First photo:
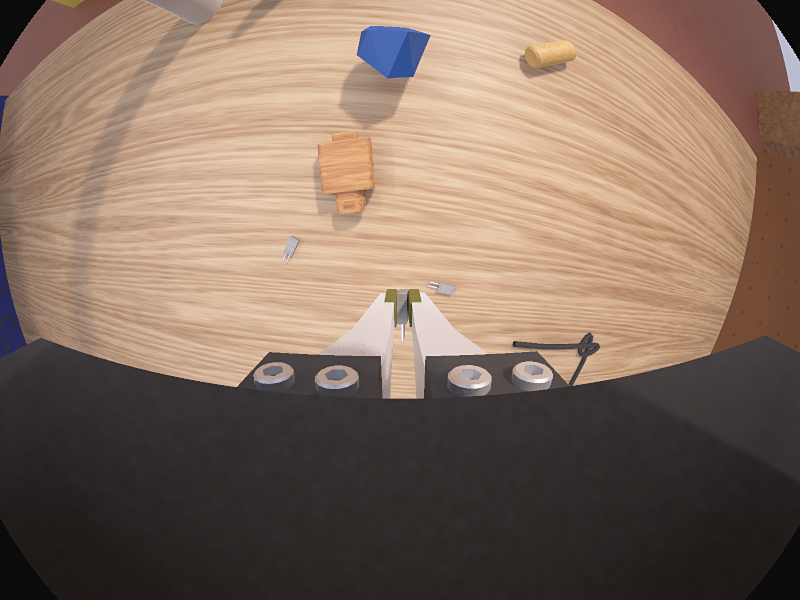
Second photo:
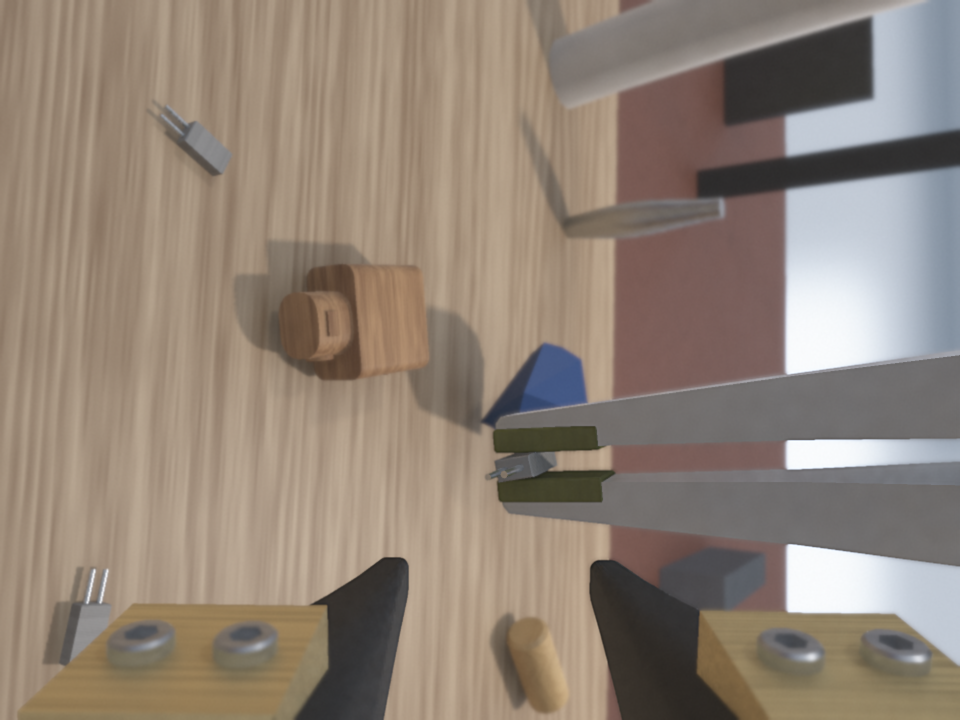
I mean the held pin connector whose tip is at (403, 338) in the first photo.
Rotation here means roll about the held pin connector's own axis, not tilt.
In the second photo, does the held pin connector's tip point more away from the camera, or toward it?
toward
